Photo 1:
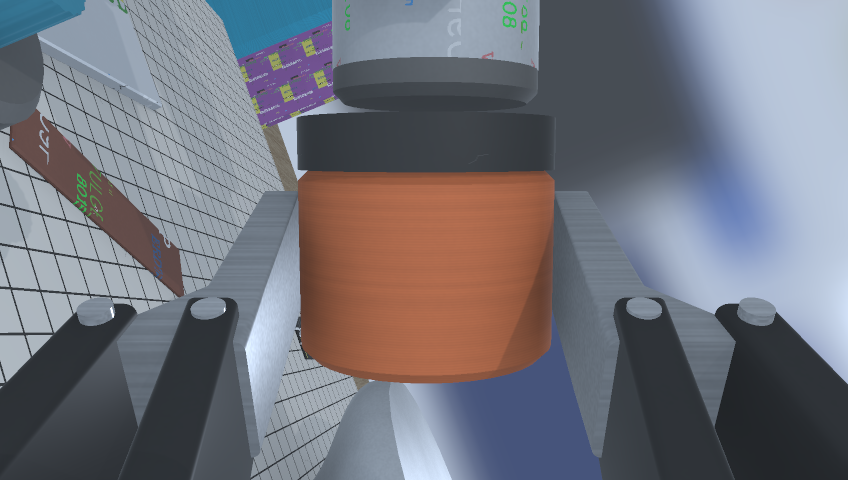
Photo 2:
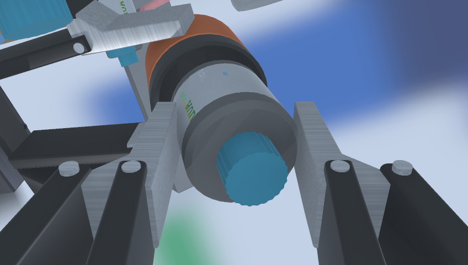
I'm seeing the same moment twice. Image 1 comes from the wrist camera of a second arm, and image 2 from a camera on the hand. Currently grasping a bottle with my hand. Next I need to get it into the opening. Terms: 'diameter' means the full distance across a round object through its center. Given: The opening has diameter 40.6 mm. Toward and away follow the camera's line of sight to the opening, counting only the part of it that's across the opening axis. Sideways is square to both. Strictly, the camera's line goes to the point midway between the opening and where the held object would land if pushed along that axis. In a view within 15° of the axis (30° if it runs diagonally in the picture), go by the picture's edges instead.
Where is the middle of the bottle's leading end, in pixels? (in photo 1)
[435, 104]
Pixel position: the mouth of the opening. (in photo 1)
[426, 118]
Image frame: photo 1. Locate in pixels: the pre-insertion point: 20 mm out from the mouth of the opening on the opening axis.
[426, 8]
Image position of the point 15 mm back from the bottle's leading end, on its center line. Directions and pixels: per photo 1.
[435, 23]
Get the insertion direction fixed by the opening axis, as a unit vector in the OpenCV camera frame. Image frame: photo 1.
[0.00, 0.99, 0.12]
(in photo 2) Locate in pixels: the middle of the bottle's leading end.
[217, 104]
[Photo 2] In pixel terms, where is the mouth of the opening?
[210, 99]
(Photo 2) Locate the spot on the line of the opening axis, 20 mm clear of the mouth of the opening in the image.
[220, 123]
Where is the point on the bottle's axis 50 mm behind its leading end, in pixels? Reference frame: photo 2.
[255, 176]
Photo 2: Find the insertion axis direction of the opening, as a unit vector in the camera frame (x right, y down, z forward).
[-0.23, -0.49, 0.84]
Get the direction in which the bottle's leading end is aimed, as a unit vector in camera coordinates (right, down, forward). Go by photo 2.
[-0.26, -0.49, 0.84]
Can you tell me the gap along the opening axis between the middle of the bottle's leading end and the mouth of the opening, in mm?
2.7 mm
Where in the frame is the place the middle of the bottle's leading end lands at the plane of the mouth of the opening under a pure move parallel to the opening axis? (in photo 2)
[216, 101]
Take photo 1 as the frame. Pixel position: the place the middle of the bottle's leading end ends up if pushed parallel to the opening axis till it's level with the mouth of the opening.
[435, 119]
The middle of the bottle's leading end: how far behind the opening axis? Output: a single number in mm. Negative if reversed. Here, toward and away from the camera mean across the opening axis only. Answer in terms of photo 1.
2.0
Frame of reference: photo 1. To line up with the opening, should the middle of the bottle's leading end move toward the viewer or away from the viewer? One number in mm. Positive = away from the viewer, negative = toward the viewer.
-2.0
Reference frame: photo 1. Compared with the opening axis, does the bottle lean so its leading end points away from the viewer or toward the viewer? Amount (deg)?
Toward, 1 degree
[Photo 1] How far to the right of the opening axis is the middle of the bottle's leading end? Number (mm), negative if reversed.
1.7
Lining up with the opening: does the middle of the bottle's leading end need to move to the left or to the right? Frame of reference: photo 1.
Left
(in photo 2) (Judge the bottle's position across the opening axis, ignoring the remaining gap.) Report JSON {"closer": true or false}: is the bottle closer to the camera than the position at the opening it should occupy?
{"closer": false}
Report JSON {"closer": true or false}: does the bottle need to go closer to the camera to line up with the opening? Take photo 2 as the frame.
{"closer": true}
